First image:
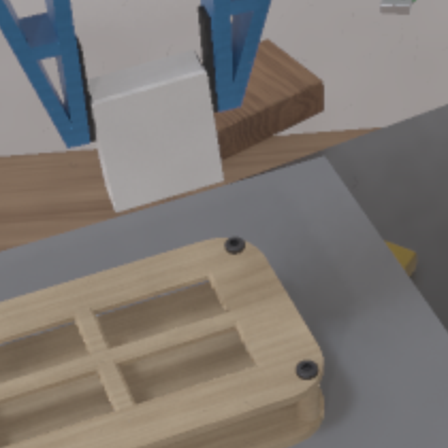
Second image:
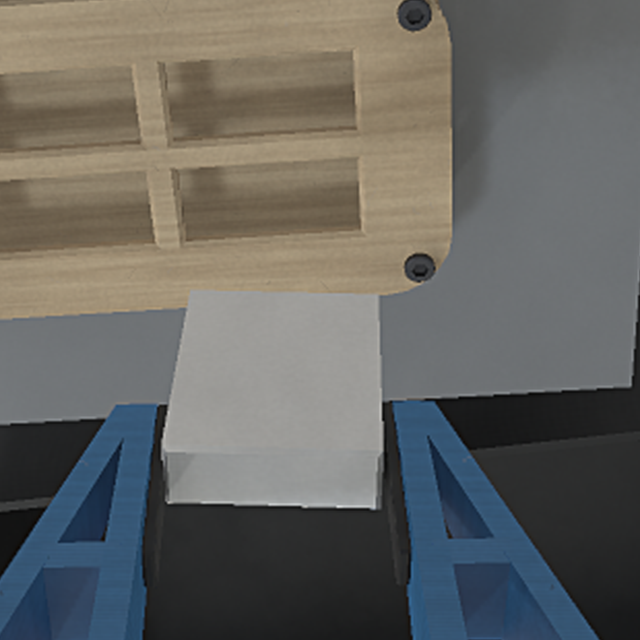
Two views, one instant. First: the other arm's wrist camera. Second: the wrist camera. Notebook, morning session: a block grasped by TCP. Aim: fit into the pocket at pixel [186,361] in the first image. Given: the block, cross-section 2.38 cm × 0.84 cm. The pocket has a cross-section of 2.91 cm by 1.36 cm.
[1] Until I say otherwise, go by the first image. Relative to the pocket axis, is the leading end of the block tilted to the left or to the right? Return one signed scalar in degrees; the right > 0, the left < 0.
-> 3

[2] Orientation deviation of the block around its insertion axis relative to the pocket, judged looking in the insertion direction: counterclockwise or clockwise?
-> clockwise

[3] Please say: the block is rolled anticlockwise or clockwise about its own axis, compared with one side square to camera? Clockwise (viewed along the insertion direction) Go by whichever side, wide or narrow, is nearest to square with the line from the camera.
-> Anticlockwise

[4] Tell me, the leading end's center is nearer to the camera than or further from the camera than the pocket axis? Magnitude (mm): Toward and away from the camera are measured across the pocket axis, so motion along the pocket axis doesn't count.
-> Further, 9 mm

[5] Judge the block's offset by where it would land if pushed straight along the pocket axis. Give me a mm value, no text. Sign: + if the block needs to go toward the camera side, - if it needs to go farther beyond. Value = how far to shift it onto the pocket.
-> 9
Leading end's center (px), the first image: (165,186)
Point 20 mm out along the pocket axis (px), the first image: (179,300)
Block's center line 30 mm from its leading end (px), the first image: (143,75)
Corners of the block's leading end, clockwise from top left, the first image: (110,190), (210,161), (220,181), (118,212)
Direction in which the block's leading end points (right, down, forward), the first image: [0.14, 0.71, 0.69]
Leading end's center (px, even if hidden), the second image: (284,316)
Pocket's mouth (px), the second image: (270,202)
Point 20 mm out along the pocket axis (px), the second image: (270,270)
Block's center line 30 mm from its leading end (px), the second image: (272,478)
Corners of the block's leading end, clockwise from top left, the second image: (195,291), (373,295), (372,341), (197,336)
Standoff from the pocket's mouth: 45 mm
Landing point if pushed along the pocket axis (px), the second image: (280,151)
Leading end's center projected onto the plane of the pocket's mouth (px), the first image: (182,332)
